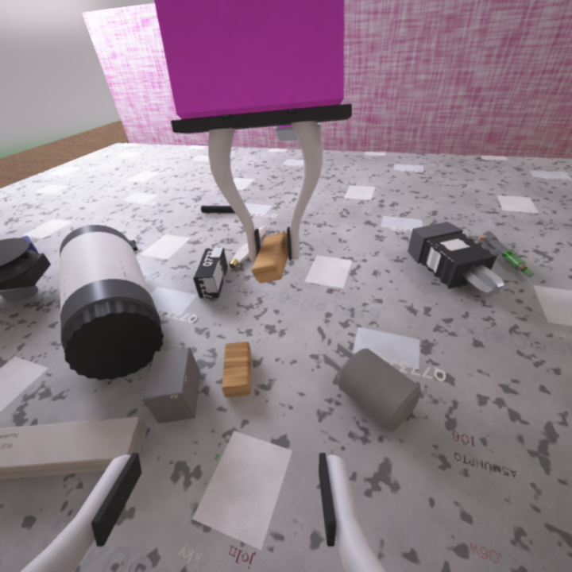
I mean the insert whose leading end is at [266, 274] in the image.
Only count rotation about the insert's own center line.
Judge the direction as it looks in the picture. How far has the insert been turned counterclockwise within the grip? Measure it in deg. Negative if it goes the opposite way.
19

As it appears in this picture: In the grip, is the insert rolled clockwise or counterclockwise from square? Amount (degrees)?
counterclockwise, 19°

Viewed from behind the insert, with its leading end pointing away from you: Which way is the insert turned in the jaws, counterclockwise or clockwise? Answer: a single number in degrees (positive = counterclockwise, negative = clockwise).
-19

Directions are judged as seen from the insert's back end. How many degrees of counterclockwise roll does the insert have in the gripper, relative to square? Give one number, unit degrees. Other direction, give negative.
-19

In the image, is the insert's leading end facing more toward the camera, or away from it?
toward
